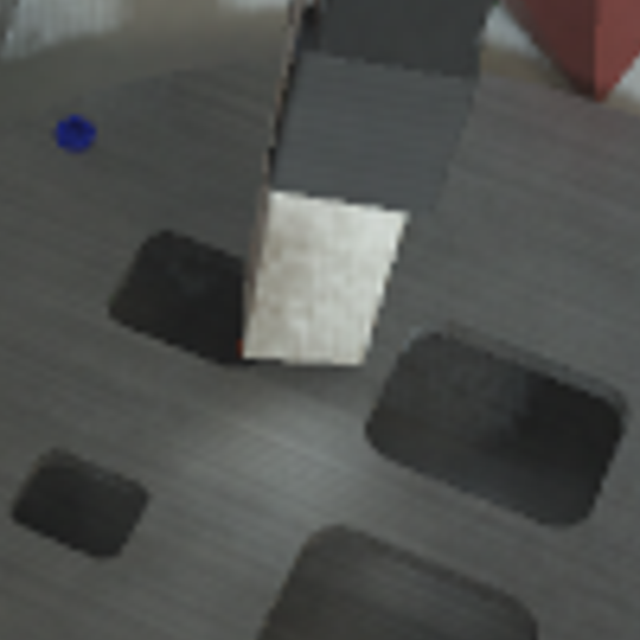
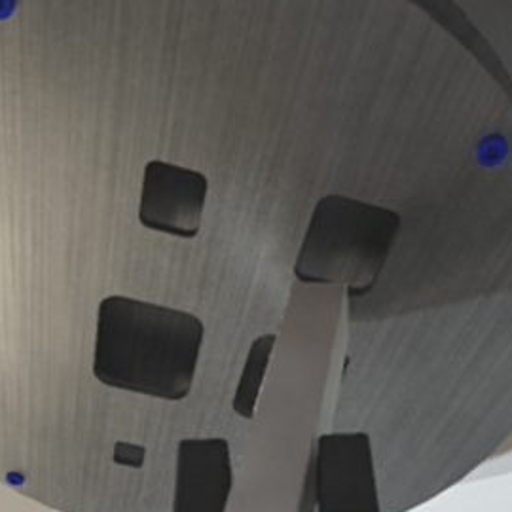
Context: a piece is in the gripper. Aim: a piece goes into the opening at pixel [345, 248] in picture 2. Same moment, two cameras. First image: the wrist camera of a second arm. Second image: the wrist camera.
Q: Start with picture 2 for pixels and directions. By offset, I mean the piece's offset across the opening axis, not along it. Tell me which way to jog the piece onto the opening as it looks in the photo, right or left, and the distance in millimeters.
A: Right, 6 millimeters
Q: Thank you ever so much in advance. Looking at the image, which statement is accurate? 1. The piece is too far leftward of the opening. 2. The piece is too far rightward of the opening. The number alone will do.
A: 1
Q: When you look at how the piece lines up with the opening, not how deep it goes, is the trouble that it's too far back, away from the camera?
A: Yes
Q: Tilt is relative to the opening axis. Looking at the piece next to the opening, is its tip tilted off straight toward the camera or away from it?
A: Its tip is tilted off away from the camera.
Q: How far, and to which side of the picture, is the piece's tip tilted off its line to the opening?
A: 7° to the right
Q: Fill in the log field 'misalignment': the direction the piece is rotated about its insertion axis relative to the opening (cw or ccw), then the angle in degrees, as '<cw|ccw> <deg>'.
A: ccw 22
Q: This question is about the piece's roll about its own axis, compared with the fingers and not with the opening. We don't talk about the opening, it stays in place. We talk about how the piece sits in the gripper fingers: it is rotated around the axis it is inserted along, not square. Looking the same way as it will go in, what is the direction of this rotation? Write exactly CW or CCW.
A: CCW
